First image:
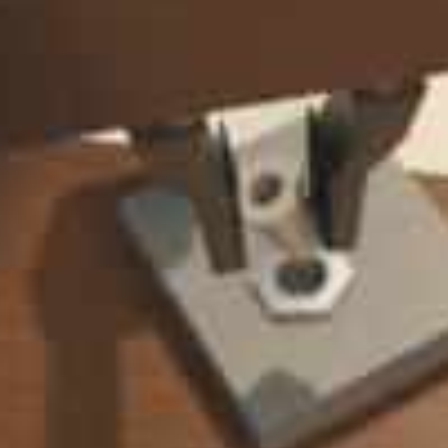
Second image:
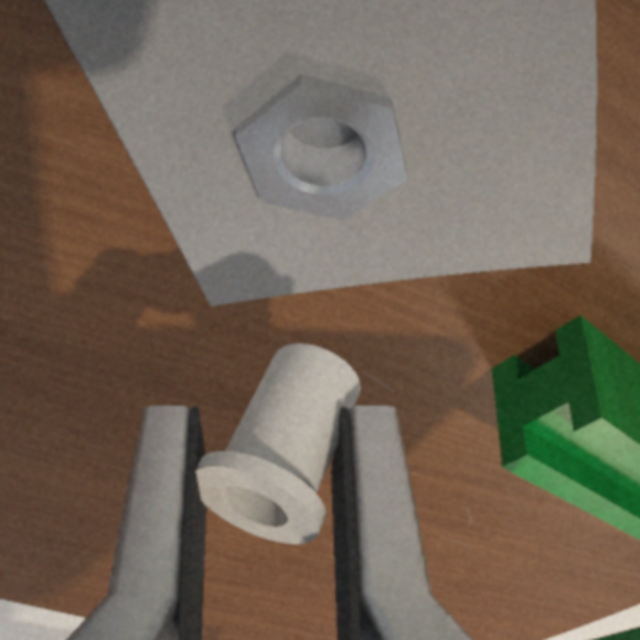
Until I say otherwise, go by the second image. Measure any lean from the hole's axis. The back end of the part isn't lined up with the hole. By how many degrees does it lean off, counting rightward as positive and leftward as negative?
-19°
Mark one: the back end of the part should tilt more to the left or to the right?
right
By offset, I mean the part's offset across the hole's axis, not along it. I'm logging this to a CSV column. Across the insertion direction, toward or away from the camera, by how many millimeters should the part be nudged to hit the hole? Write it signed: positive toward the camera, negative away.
12
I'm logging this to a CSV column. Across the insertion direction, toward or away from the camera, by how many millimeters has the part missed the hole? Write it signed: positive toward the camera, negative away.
-12
